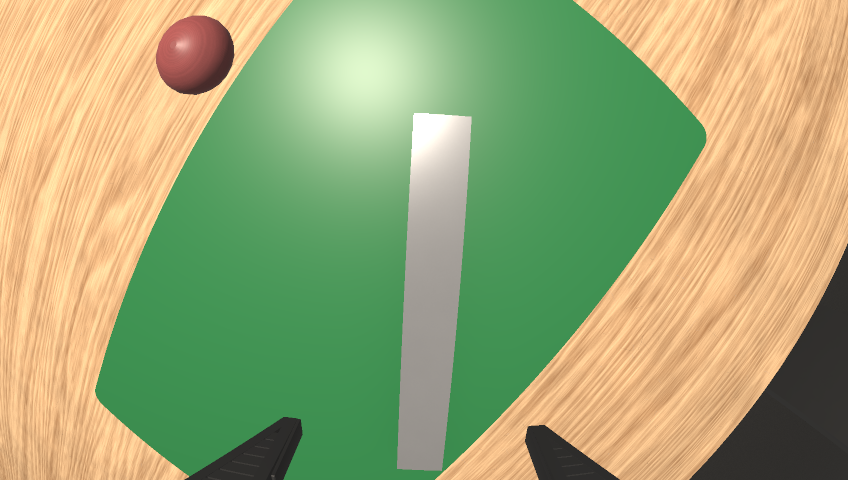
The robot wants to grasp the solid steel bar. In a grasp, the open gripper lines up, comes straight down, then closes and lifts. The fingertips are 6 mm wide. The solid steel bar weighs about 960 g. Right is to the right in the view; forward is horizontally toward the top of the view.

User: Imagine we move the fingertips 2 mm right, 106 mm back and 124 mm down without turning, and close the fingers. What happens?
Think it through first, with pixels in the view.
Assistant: Open fingertips: (372, 445) and (471, 448)
Their height above the table: 7 mm
Way in: clear.
The fingers overlap it by 11 mm from their tips.
Width at the pads: 30 mm
Once gripped, the pads press on it head-on.
Weight: about 960 g
Center of mass: (429, 314), 100 mm horizontally from the middle of where it's gripped
That's more twist than the pads can resist.
Answer: It swings in the fingers, since they grip too far from its center of mass.

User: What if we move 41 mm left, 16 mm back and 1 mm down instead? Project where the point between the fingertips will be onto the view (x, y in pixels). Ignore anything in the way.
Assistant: (288, 462)

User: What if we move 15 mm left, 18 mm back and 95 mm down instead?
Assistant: (388, 353)
